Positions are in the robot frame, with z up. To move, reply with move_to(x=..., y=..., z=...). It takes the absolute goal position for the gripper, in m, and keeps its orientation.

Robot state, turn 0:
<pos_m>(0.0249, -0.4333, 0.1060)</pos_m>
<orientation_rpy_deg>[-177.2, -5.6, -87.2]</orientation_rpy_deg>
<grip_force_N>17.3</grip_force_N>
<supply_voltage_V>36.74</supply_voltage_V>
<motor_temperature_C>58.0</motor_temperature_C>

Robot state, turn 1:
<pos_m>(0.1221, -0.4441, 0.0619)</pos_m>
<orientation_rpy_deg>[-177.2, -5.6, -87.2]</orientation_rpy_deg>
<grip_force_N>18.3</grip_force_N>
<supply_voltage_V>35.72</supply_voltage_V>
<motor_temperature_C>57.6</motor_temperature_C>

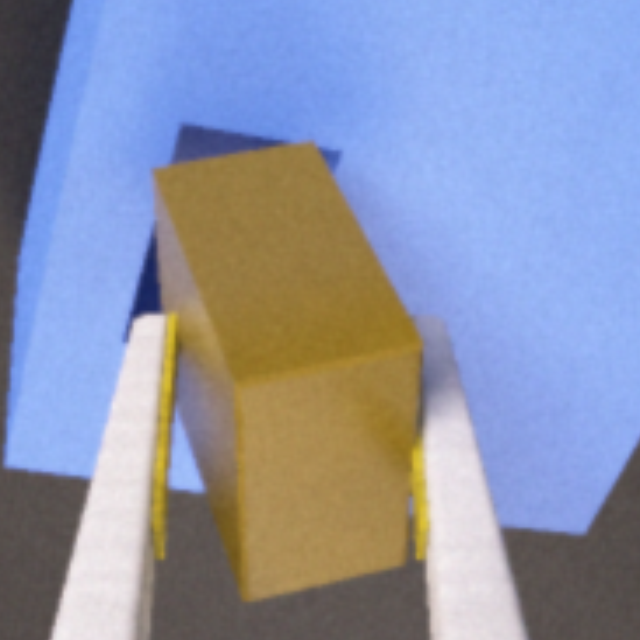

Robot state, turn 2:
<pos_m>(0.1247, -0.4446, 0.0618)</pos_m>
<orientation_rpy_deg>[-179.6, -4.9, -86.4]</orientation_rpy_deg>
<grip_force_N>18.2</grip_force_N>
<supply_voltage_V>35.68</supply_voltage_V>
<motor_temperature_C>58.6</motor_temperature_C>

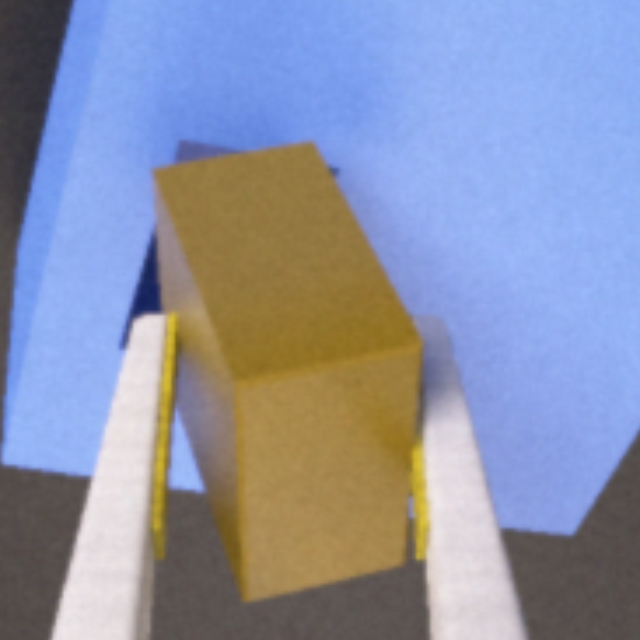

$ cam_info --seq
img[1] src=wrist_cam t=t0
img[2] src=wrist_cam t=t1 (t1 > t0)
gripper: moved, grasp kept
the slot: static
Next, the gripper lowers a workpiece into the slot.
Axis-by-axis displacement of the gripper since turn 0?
(0.0998, -0.0113, -0.0442)
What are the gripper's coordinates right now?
(0.1247, -0.4446, 0.0618)
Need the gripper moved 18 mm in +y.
move_to(x=0.1247, y=-0.4266, z=0.0618)
